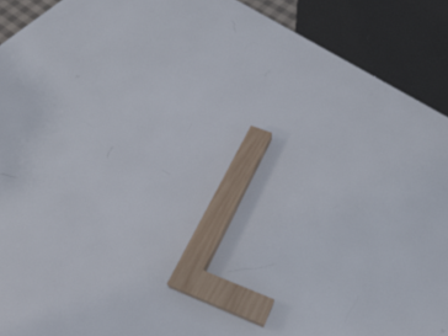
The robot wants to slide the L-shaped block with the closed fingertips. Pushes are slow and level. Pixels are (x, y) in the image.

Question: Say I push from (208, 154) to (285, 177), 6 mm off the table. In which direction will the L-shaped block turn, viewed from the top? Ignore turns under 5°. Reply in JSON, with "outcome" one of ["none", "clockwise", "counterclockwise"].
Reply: {"outcome": "clockwise"}
